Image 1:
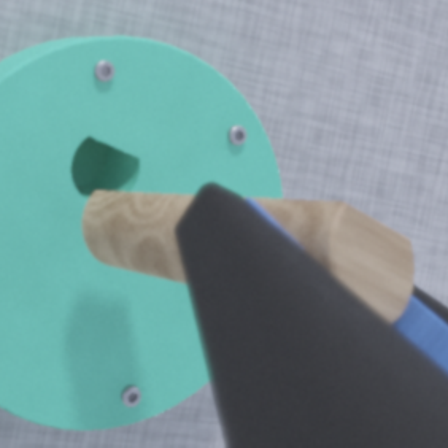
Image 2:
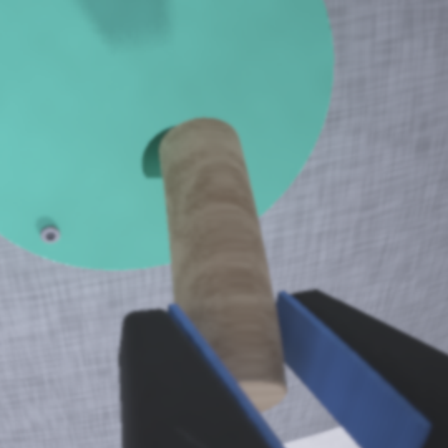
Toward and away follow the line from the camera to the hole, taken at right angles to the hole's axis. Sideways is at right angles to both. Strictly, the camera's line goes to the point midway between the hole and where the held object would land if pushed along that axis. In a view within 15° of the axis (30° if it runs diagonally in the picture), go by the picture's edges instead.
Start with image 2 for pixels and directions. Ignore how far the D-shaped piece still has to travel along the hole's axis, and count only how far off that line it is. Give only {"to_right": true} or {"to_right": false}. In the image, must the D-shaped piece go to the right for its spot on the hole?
{"to_right": false}
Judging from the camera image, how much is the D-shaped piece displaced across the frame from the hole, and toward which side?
5 mm toward the right
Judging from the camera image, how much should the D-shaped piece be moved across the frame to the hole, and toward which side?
5 mm toward the left
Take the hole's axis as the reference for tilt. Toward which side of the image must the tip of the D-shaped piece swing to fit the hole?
Left
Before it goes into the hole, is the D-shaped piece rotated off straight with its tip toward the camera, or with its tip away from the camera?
It's rotated with its tip toward the camera.
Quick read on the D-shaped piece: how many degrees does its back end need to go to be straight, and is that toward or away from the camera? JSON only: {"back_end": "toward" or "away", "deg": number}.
{"back_end": "toward", "deg": 10}
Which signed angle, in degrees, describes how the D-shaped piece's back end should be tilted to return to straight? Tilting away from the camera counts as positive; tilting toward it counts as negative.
-10°
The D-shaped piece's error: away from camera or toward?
Toward the camera.
